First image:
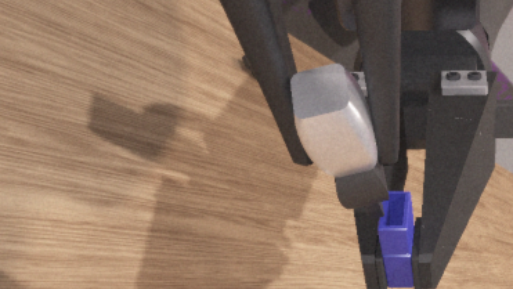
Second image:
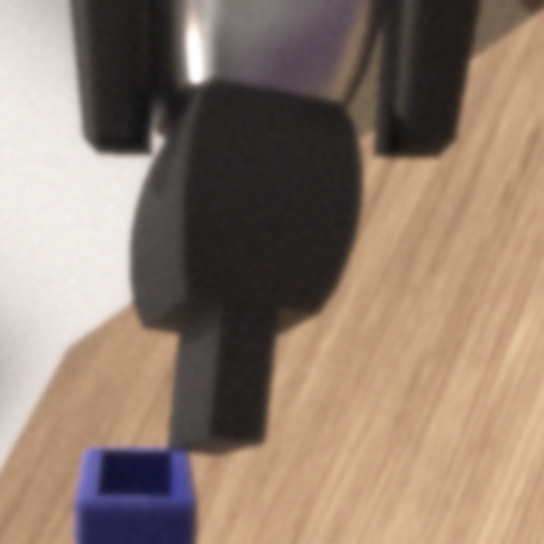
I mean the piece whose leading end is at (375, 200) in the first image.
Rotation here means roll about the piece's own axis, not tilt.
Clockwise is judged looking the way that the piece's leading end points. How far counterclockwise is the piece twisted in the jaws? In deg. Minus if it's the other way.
+13
